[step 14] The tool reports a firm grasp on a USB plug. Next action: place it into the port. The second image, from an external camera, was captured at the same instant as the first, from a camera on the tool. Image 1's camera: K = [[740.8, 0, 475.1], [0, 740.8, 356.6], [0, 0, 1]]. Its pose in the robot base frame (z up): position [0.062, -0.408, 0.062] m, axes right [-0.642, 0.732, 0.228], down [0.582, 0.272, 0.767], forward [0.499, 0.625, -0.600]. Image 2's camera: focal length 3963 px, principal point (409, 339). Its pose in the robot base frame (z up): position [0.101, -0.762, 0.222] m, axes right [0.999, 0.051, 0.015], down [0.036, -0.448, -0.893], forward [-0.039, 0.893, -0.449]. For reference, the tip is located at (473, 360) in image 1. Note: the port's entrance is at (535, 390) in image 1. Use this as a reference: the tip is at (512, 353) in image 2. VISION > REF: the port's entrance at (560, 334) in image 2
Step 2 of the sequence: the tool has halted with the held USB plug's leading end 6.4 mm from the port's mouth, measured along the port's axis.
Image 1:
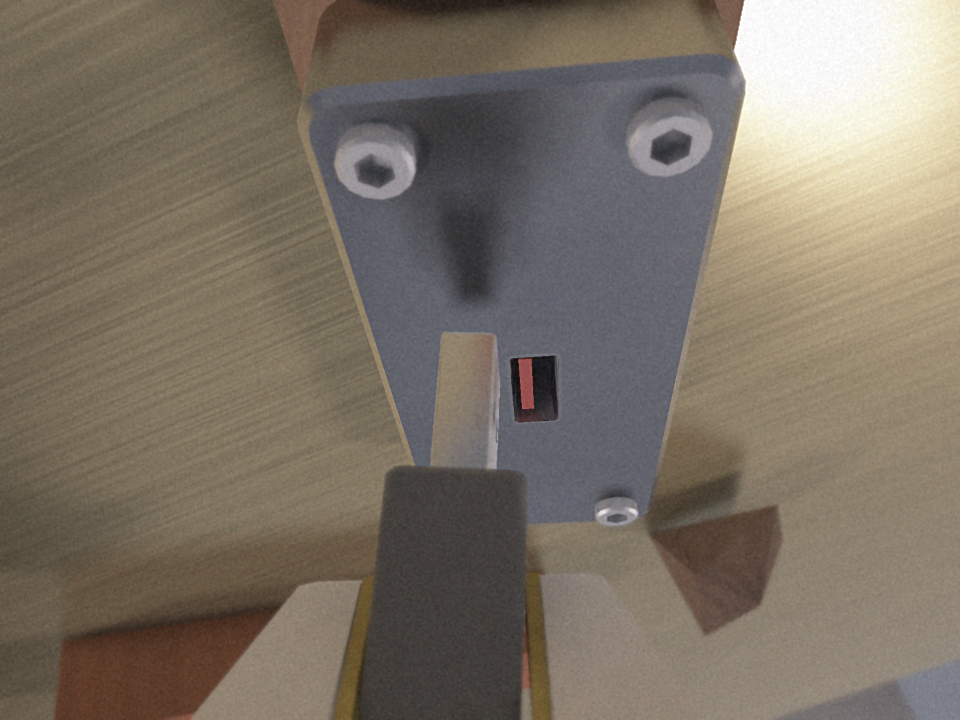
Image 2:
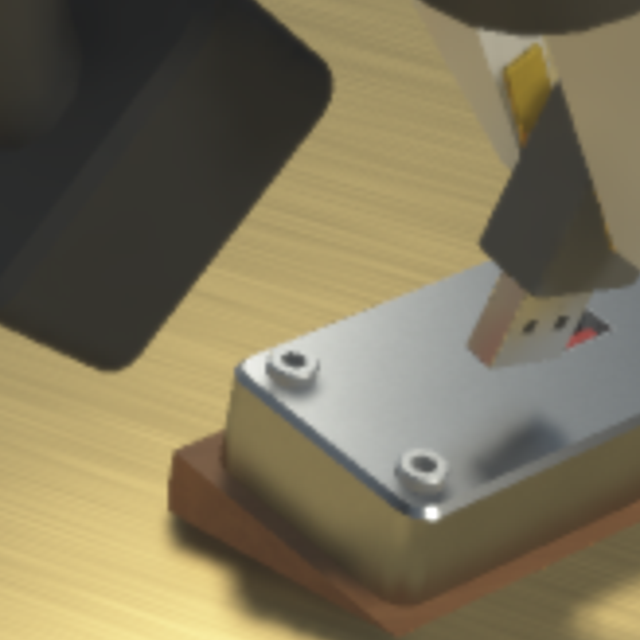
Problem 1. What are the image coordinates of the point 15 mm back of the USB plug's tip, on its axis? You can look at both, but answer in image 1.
(462, 530)
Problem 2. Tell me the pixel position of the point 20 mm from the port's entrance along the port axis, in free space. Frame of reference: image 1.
(547, 567)
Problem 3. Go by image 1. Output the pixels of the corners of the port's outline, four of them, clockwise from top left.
(508, 357), (558, 354), (558, 419), (514, 422)
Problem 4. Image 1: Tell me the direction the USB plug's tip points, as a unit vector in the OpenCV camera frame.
[0.06, -0.92, 0.40]
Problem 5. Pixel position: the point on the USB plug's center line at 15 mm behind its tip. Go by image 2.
(566, 245)
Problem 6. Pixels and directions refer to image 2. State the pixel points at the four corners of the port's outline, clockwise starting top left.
(507, 339), (583, 306), (613, 329), (537, 362)
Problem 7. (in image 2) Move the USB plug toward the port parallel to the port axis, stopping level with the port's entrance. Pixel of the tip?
(501, 399)
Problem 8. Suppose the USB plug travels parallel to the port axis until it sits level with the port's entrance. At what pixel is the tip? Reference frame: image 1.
(472, 305)
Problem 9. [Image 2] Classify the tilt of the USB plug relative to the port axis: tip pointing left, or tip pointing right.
Left
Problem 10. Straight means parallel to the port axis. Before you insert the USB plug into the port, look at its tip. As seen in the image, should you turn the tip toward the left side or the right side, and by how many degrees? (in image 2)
The right side, 12.1 degrees
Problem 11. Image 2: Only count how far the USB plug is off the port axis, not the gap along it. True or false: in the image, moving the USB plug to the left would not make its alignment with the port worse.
False
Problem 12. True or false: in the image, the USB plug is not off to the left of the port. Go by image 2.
False
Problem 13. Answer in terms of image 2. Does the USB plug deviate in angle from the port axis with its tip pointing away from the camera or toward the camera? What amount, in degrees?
7.2 deg toward
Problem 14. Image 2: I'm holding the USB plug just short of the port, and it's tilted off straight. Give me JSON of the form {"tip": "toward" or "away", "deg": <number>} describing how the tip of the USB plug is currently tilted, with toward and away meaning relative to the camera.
{"tip": "toward", "deg": 7.2}
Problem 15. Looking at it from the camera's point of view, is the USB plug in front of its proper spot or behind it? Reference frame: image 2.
front
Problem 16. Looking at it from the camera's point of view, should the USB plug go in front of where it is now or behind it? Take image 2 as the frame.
behind
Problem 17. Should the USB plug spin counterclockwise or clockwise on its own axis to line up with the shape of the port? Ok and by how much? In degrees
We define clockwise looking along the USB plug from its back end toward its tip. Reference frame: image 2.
2.1 deg counterclockwise
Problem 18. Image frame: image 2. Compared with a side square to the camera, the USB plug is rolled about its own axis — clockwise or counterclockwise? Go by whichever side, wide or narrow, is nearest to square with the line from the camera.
Clockwise
